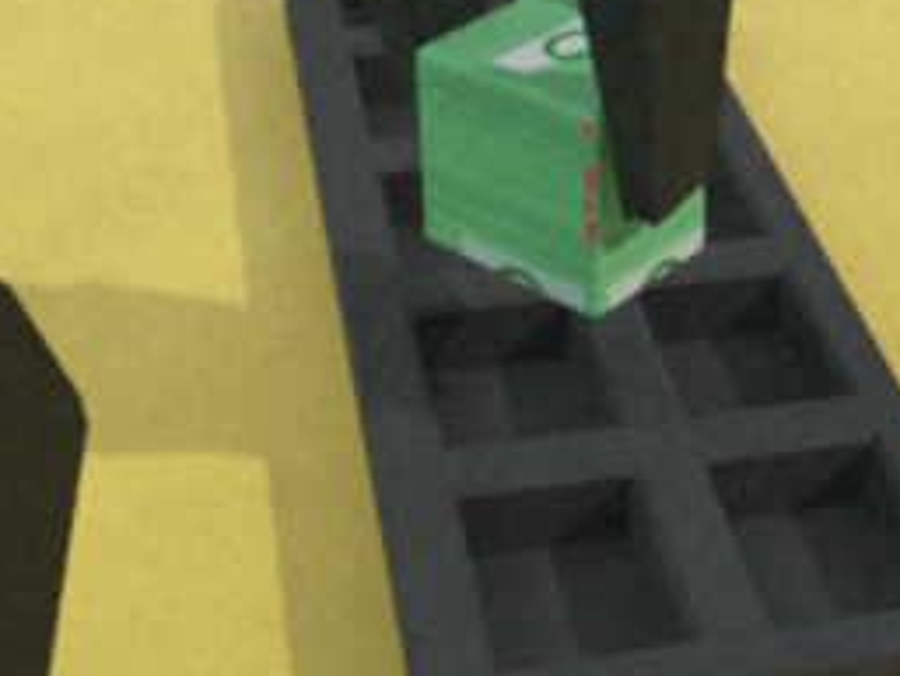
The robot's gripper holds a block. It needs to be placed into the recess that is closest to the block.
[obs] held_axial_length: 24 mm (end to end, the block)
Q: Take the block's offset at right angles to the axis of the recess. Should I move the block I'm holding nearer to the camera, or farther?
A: I should move it nearer.
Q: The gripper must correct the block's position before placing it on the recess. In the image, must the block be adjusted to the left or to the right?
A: To the left
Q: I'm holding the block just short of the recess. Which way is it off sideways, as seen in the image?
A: Right.
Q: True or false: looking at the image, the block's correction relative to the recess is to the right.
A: False
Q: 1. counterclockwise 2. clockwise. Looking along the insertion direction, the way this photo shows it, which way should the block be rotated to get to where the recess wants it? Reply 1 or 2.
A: 2
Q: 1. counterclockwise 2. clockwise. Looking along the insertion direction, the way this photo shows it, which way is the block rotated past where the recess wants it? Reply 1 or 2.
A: 1
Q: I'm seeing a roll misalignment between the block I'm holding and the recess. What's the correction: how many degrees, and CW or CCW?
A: 37.5° CW
